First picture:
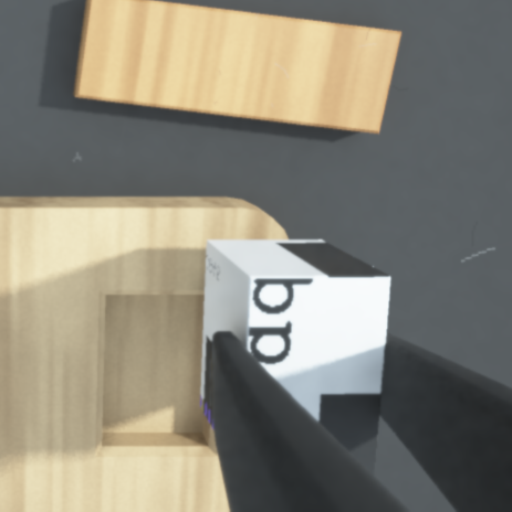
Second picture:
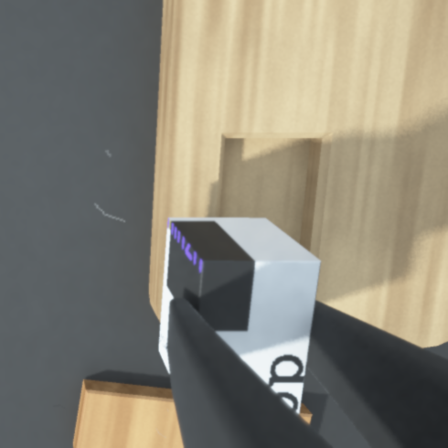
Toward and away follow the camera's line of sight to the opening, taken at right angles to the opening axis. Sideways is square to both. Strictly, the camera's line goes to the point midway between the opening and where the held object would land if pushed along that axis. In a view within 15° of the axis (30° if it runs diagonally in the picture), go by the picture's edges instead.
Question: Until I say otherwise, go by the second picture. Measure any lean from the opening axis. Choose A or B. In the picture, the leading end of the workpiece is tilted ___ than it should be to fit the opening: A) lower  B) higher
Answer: B
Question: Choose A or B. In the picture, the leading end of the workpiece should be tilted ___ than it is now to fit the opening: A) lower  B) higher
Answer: A
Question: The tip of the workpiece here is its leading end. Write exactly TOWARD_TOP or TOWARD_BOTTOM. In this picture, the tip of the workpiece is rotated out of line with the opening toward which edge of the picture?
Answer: TOWARD_TOP
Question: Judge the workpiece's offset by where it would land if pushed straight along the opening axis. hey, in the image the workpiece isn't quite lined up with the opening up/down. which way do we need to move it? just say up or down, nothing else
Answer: up
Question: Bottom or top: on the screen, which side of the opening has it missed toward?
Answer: bottom
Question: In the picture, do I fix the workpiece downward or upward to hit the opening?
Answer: Fix it upward in the picture.
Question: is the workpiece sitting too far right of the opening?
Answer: no
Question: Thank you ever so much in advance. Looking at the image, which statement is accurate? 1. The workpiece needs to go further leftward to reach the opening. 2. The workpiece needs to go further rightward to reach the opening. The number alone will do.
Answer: 2
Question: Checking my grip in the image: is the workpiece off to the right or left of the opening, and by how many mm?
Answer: Left, 16.7 mm
